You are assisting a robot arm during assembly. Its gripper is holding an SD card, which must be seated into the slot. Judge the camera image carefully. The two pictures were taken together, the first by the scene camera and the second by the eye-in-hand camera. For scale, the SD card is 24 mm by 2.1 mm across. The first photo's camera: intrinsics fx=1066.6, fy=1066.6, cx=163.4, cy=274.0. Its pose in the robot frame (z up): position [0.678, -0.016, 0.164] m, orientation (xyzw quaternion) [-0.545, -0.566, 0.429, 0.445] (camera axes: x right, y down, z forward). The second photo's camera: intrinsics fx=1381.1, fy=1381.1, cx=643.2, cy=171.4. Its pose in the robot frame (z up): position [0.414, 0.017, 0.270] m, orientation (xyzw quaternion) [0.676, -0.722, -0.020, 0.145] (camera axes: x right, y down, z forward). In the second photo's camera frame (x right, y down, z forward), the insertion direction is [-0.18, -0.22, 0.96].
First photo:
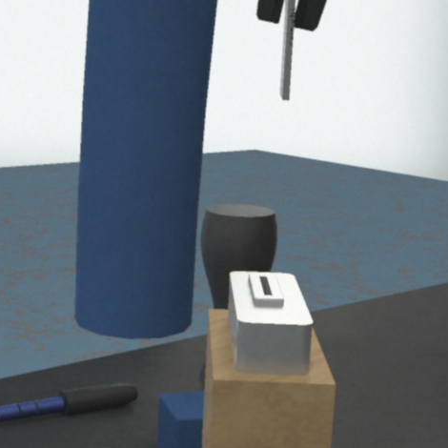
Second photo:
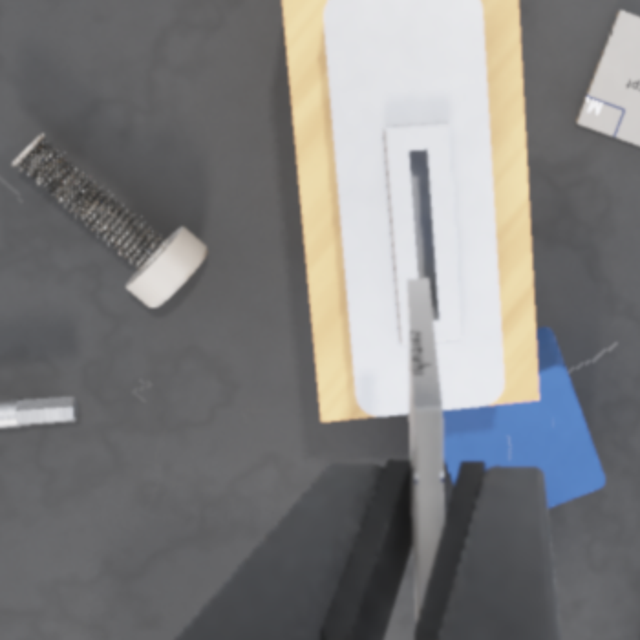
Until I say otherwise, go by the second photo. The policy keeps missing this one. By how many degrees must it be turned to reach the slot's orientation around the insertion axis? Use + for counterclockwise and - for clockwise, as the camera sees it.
3°
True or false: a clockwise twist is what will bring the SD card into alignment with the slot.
False
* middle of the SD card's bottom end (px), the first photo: (284, 97)
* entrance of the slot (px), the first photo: (265, 285)
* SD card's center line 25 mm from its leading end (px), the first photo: (289, 10)
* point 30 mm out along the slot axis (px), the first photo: (271, 188)
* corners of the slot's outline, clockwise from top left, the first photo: (258, 275), (267, 276), (272, 295), (264, 295)
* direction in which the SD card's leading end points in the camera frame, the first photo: [-0.04, 0.97, 0.23]
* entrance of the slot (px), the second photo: (424, 236)
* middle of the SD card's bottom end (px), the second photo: (419, 395)
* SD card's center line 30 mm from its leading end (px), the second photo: (429, 544)
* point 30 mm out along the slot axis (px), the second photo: (432, 306)
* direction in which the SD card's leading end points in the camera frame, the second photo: [-0.18, -0.22, 0.96]
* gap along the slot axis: 57.0 mm
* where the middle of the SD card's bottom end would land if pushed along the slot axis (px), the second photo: (408, 237)
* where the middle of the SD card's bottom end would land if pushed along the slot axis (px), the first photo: (272, 285)
